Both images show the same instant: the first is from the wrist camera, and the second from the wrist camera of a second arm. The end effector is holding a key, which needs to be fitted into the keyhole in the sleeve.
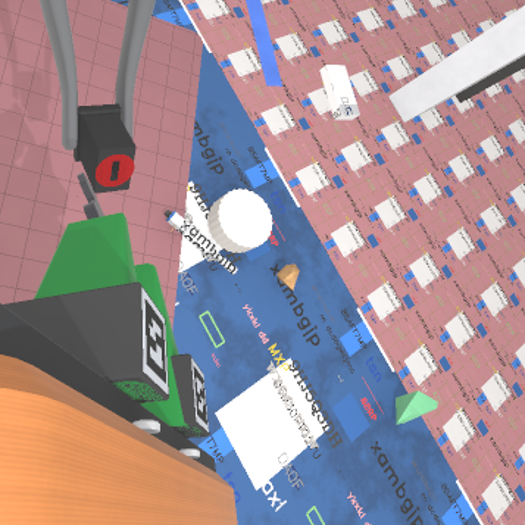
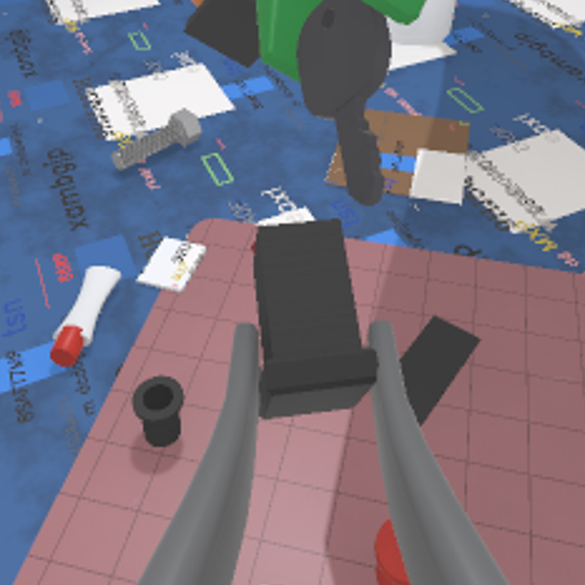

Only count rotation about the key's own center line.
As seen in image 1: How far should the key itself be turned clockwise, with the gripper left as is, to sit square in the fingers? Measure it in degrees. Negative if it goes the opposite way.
0
